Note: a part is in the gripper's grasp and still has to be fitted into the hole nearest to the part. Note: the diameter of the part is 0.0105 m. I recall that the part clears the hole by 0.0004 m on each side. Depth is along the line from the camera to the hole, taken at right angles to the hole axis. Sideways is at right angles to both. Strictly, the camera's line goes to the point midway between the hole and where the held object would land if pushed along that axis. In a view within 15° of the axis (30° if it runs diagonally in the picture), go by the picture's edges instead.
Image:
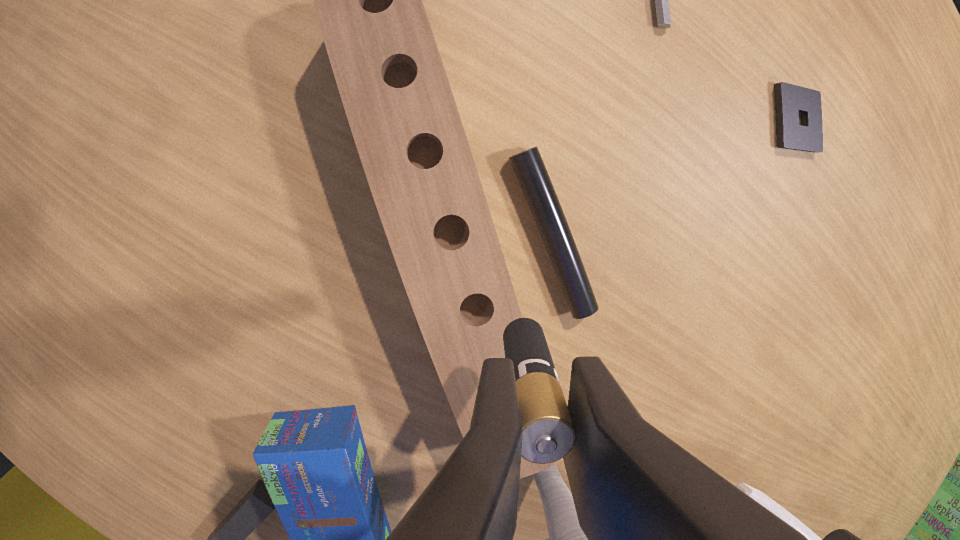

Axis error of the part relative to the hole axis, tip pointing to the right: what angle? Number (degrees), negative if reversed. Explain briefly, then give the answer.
Tip at [523, 336]
30 mm back along its center line: [536, 398]
If it were straight, that would be at [557, 388]
The difference has a component of 23.1 px to the left
At about 5.13 px/mm, that's 23.1 / 5.13 = 4.5 mm
Its rear end leans asin(4.5 / 30) = 9° that way, so its tip points to the right
So: 9

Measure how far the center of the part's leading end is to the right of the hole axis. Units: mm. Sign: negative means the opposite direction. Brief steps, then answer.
Tip at [523, 336], hole at [476, 310]
Gap along the axis ≈ 32.7 mm
Pushed straight in, it lands at [500, 301]
Its miss has a component of 24.9 px to the right
Scale that way ≈ 3.08 px/mm
Offset = 24.9 / 3.08 = 8.1 mm
So: 8.1
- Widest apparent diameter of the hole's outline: 35 px
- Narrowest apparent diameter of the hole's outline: 32 px
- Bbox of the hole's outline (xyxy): [459, 293, 493, 326]
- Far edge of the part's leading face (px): [531, 351]
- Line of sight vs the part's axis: 25°
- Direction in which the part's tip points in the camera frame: [0.00, -0.27, 0.96]
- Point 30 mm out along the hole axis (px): [491, 343]
